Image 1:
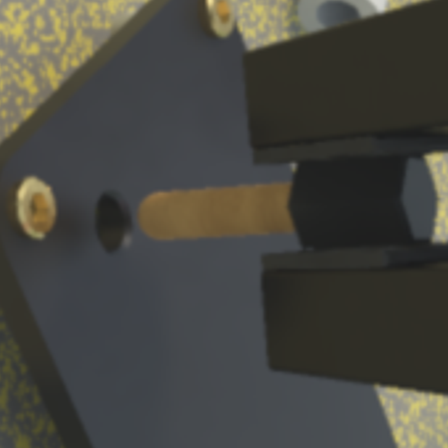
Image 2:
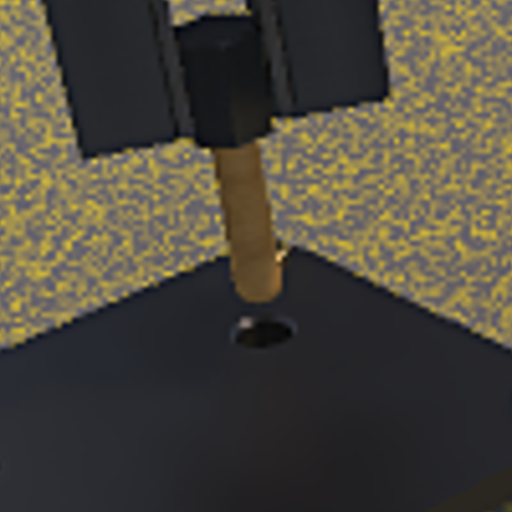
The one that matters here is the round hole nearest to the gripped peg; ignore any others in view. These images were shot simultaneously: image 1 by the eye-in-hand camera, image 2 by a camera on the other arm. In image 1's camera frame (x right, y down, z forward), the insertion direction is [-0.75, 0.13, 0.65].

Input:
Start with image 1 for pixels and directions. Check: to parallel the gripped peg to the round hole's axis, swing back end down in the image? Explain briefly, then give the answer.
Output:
Leading end at [141, 217]
30 mm back along its center line: [405, 199]
If it were straight, that would be at [404, 188]
The difference has a component of 11.1 px down in the image
At about 10.43 px/mm, that's 11.1 / 10.43 = 1.1 mm
Its back end leans asin(1.1 / 30) = 2° that way, so its leading end points up in the image
Answer: no
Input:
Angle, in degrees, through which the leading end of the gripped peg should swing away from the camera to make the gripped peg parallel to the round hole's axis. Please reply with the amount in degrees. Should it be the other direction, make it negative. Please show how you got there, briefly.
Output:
Leading end at [141, 217]
30 mm back along its center line: [405, 199]
If it were straight, that would be at [404, 188]
The difference has a component of 0.3 px towards the camera
At about 4.33 px/mm, that's 0.3 / 4.33 = 0.1 mm
Its back end leans asin(0.1 / 30) = 0° that way
Answer: 0
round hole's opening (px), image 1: [113, 222]
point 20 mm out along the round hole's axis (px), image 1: [276, 205]
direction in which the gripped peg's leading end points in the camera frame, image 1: [-0.75, 0.09, 0.66]
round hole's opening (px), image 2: [263, 331]
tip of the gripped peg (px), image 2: [261, 300]
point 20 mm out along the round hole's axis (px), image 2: [241, 161]
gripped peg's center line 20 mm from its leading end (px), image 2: [232, 130]
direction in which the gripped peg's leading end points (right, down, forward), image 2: [0.18, 0.91, 0.36]
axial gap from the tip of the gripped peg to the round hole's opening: 3.7 mm
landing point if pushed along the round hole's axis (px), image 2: [265, 330]
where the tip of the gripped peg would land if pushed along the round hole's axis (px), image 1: [113, 220]
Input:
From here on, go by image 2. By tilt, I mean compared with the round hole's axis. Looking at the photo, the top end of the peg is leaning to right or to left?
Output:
left
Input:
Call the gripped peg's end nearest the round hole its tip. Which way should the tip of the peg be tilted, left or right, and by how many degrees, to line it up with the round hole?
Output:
Left, 2 degrees
